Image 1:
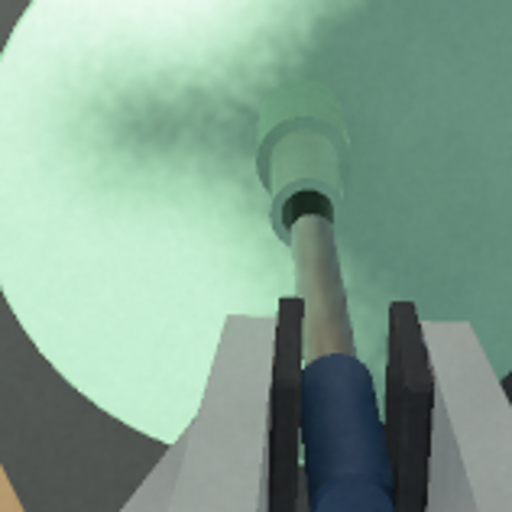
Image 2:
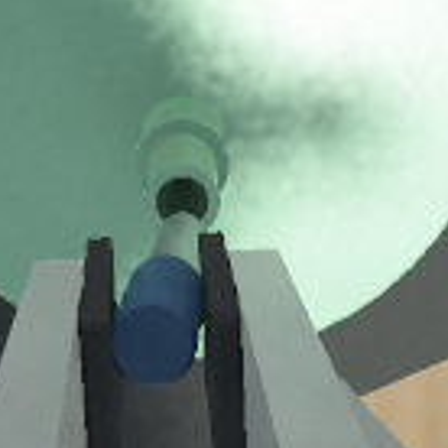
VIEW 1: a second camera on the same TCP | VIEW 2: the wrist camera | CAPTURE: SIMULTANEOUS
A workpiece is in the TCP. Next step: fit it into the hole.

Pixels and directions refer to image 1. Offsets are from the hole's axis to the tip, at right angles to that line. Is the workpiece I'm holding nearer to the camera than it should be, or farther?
It's nearer than it should be.
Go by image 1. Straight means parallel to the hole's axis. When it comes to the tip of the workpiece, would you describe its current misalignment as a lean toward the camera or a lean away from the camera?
Toward
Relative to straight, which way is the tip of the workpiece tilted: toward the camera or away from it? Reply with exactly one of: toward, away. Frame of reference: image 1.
toward
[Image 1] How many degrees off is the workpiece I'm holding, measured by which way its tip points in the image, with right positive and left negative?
-2°
